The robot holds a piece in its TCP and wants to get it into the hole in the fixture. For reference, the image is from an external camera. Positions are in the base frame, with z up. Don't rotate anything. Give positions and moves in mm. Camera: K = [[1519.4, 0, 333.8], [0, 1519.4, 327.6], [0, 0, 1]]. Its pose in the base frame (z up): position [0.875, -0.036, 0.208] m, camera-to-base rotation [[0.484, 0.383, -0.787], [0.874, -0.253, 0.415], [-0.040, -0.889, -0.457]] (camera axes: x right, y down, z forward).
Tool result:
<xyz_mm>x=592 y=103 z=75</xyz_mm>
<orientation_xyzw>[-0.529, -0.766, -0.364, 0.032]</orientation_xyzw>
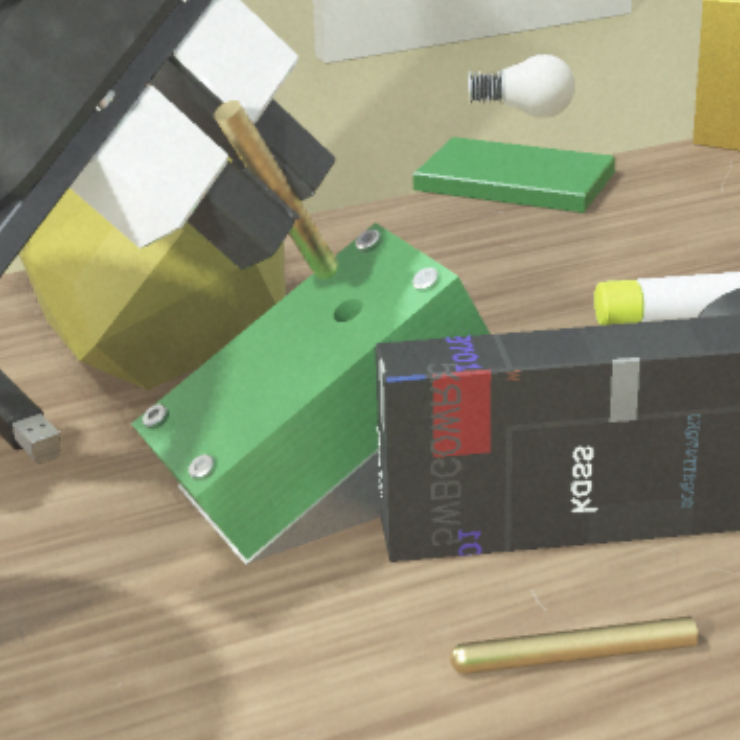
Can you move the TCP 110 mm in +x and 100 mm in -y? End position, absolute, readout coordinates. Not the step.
x=702 y=3 z=75
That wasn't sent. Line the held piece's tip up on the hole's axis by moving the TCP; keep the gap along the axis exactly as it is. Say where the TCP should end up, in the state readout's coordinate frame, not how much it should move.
x=593 y=102 z=74
